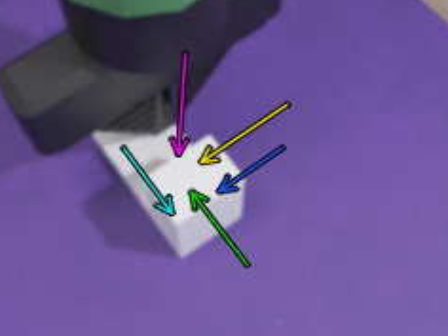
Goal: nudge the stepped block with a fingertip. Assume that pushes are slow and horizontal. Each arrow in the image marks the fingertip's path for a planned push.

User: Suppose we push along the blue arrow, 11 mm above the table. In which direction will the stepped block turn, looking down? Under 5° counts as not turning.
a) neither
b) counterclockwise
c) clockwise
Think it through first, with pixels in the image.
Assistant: The push goes from (282, 147) to (219, 191).
In the image, it goes mostly left.
The center of mass is at (181, 184). Projected to the push's height, it's at (181, 191).
The push's line passes below the center of mass.
Pushing left, below the center of mass, turns it clockwise.
Answer: c
